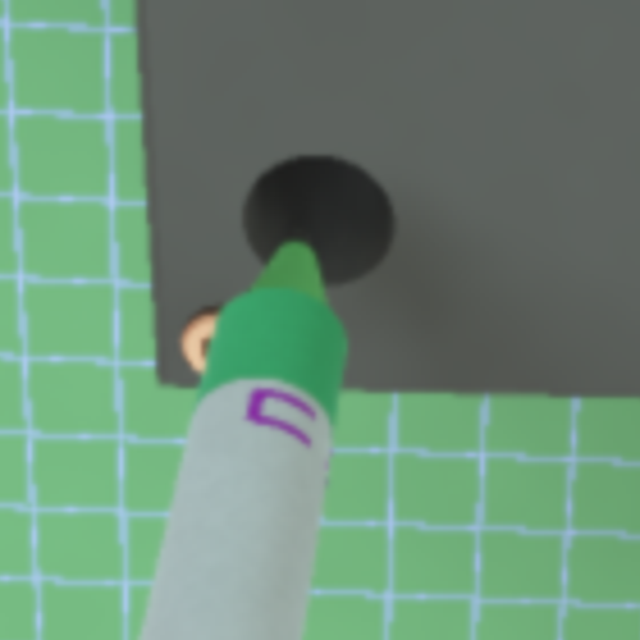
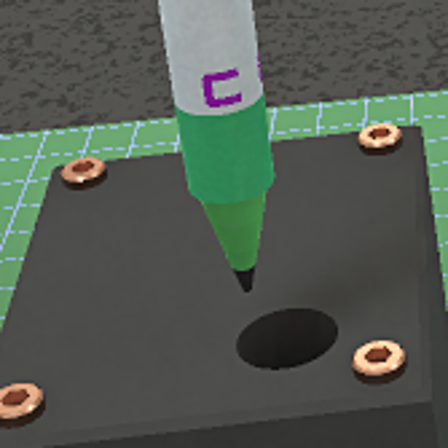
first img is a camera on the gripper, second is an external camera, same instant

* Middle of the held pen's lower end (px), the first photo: [301, 232]
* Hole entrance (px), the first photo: [318, 221]
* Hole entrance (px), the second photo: [287, 338]
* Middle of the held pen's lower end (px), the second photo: [247, 290]
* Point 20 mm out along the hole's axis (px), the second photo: [258, 188]
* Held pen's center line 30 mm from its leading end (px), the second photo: [212, 50]
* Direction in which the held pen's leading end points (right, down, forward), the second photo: [0.04, 0.88, 0.48]
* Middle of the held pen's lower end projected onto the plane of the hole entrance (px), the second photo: [258, 344]
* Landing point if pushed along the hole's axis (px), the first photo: [311, 184]

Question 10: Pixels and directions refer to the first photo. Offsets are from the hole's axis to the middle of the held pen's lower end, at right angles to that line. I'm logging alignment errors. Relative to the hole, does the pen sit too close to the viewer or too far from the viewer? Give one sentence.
It sits too close to the viewer.

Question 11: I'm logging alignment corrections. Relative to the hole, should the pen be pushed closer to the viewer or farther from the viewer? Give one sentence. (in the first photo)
It should be pushed farther from the viewer.

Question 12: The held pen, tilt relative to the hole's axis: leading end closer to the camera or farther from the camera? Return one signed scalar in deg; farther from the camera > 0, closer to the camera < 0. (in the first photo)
-3
